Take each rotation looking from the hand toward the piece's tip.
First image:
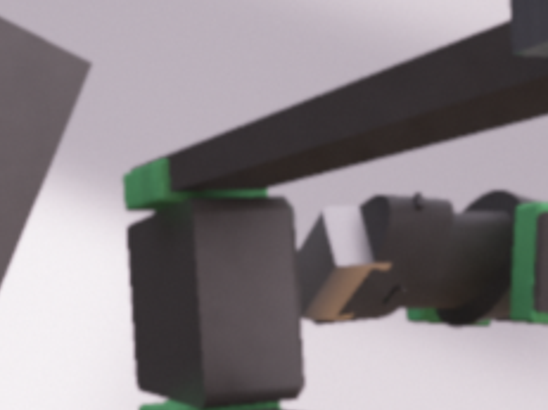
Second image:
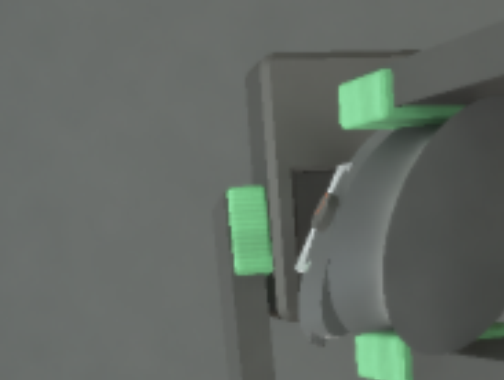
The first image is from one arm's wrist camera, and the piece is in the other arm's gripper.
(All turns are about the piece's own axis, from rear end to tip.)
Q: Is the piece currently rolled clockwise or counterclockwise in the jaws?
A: Clockwise
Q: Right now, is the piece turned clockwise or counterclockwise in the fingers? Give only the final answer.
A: Clockwise
